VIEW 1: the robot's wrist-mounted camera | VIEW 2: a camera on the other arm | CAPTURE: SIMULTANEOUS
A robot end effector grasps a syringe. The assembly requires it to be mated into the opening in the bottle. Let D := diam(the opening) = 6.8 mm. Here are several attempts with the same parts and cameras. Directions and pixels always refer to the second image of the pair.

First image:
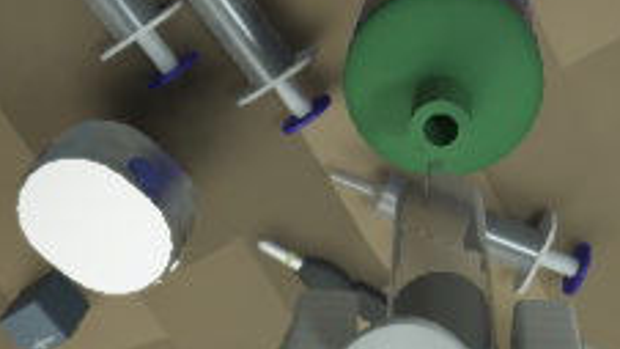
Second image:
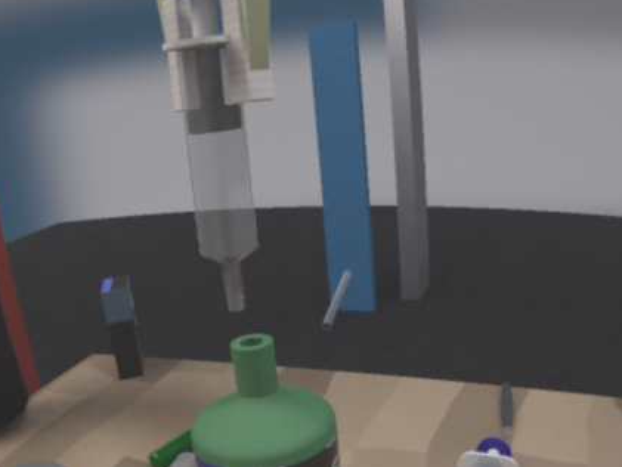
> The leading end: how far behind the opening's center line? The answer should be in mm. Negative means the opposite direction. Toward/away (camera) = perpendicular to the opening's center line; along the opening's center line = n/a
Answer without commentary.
-1.6
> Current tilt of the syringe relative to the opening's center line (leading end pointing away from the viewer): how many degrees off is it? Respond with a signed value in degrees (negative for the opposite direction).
2
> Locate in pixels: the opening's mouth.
(251, 342)
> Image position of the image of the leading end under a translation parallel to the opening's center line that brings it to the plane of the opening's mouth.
(242, 345)

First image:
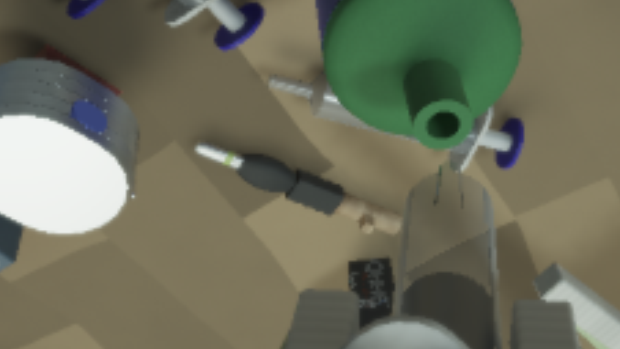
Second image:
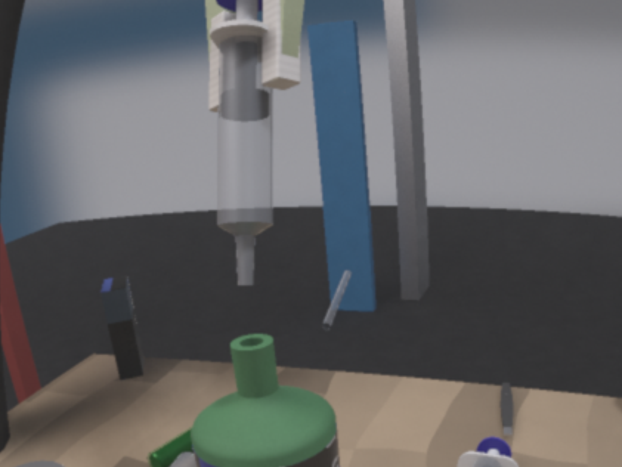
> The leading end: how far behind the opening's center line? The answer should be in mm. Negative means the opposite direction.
2.0
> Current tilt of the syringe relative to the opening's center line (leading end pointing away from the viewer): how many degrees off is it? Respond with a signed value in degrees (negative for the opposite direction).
-17
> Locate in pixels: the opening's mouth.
(251, 342)
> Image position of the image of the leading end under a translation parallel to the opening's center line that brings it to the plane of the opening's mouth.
(252, 339)

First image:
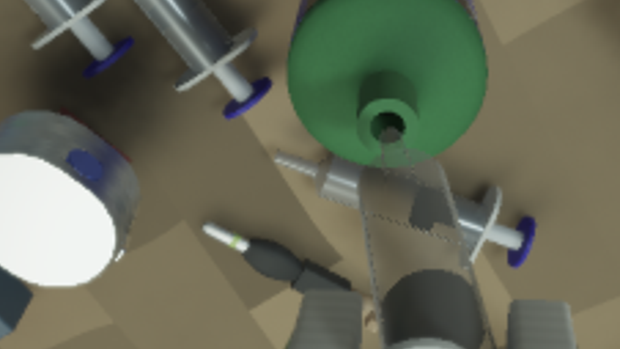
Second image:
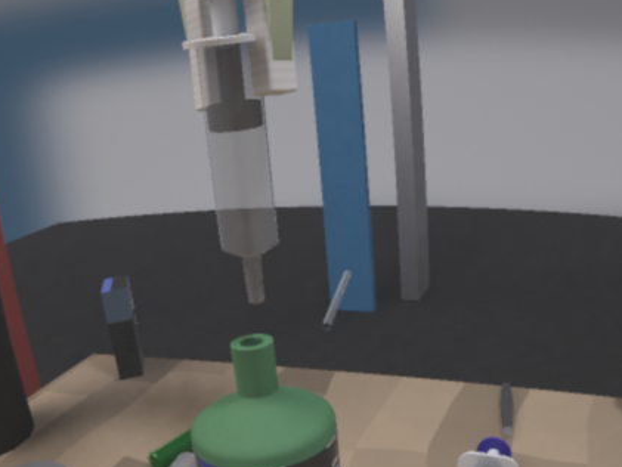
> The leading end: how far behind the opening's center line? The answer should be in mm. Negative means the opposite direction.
1.3
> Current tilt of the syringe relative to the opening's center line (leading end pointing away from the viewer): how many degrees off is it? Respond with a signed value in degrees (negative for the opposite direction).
7
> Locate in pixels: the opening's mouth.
(251, 342)
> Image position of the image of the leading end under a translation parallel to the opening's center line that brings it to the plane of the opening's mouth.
(261, 338)

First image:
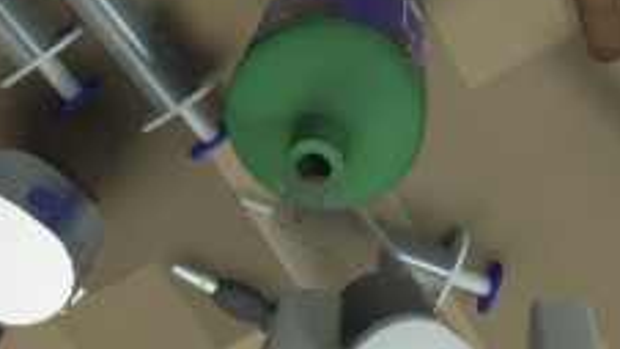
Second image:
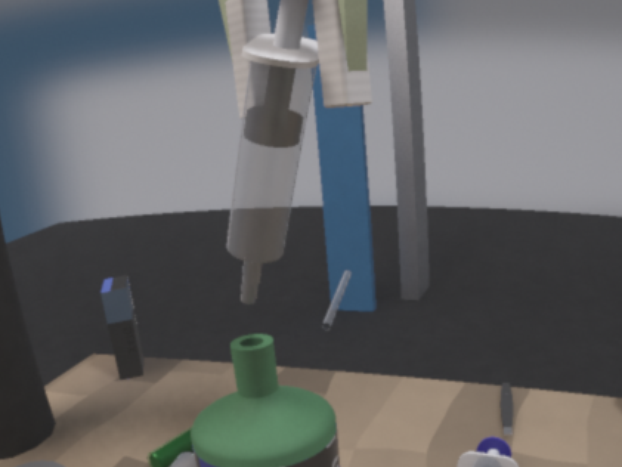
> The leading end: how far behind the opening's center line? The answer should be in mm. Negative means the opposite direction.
4.3
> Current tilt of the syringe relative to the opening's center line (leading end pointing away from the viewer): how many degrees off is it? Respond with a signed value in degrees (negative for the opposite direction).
18
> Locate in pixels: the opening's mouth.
(251, 342)
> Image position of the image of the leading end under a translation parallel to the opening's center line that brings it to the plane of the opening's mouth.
(253, 336)

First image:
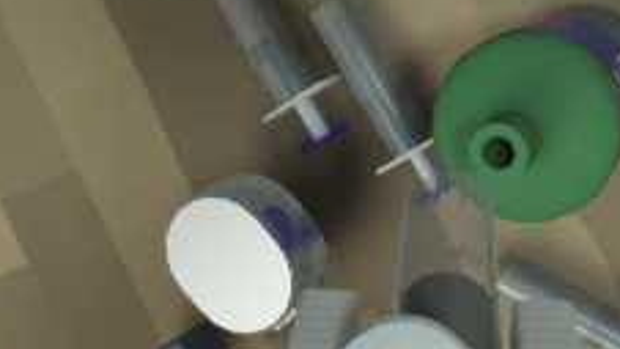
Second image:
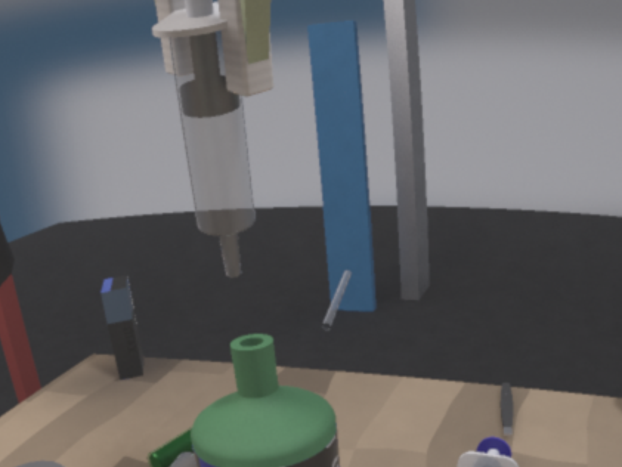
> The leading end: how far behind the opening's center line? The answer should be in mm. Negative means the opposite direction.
4.0
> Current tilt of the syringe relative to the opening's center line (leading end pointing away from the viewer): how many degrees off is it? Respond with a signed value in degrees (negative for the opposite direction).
19
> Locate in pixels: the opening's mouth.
(251, 342)
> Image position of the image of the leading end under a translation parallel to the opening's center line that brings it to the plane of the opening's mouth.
(242, 338)

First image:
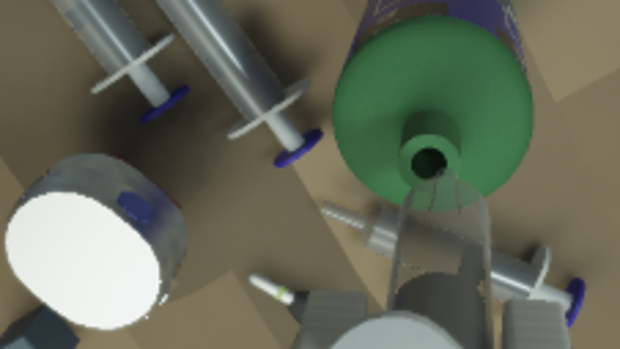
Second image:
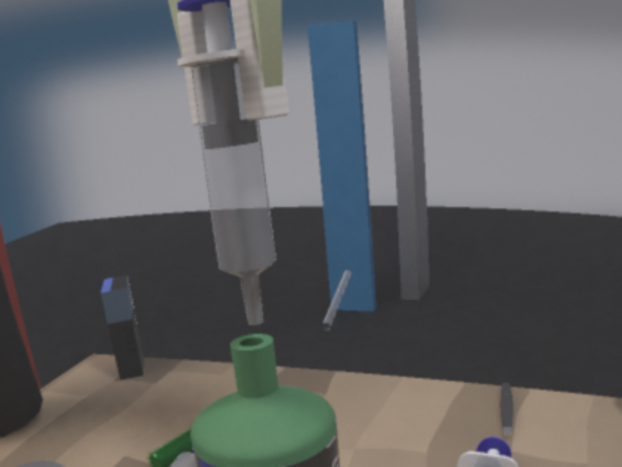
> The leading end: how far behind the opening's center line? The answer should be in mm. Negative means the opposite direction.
-2.8
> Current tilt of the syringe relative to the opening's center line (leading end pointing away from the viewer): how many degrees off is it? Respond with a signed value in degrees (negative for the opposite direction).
0
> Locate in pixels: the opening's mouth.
(251, 342)
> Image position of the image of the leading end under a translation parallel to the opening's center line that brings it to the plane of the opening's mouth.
(258, 344)
